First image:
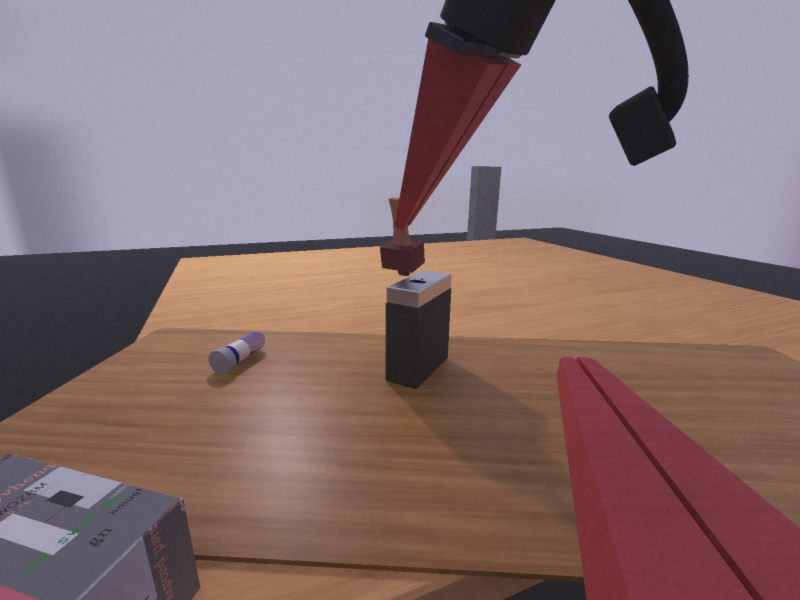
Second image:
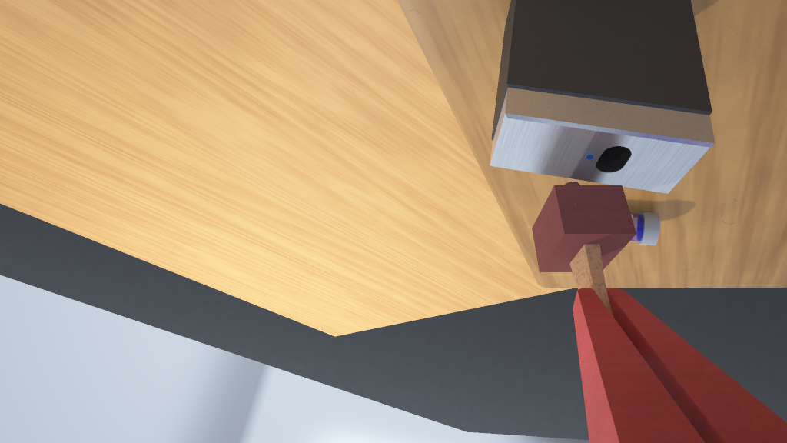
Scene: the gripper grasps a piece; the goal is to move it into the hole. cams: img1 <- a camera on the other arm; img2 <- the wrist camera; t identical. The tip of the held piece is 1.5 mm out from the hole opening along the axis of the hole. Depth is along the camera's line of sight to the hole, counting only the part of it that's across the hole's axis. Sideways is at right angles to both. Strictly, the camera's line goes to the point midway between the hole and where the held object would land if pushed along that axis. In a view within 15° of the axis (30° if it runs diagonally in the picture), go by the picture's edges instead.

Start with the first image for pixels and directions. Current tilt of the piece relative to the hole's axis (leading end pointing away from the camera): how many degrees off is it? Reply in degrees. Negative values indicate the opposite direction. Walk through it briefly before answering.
If it were straight, the piece would be seen about 76° from end-on
It's seen about 66° from end-on
Its back end leans 76 - 66 = 10° closer to the camera, so its leading end points farther from the camera
So: 10
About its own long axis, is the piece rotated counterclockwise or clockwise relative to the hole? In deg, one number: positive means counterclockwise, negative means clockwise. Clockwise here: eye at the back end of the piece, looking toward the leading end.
0
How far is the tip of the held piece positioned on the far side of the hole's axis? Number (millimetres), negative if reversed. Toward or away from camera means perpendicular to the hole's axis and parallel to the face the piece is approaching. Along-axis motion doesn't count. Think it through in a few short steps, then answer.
The first image: leading end at (404, 274), hole at (417, 281)
The second image: leading end at (569, 189), hole at (613, 159)
Let g be the gap along the axis, d the offset away from the first image's camera, and s the offset to the right in the first image
s ≈ -10.2 mm
In the first image it looks 5.2 mm out along the axis: 0.97 g + 0.26 d = 5.2
In the second image it looks -13.5 mm across the axis (right is positive): -1.0 d - 0.08 s = -13.5
Solving: g = 1.5 mm, d = 14.3 mm
So: 14.3
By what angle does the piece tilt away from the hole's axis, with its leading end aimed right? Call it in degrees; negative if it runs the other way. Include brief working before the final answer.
Leading end at (404, 274)
50 mm back along its center line: (399, 209)
If it were straight, that would be at (405, 207)
The difference has a component of 5.9 px left
At about 1.41 px/mm, that's 5.9 / 1.41 = 4.2 mm
Its back end leans asin(4.2 / 50) = 5° that way, so its leading end points right
So: 5
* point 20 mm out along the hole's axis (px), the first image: (418, 254)
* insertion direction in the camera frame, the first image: [-0.01, 0.95, 0.31]
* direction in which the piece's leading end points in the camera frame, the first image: [0.08, 0.88, 0.47]
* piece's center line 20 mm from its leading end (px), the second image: (581, 242)
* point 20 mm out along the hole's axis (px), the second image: (615, 216)
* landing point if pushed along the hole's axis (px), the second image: (569, 185)
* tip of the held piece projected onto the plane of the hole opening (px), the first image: (404, 276)
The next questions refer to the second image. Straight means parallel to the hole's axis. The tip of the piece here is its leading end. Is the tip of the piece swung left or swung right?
It's swung left.
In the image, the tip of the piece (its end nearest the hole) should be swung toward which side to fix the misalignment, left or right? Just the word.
right
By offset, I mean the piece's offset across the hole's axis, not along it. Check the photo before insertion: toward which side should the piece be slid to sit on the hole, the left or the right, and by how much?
The right, 12.9 mm
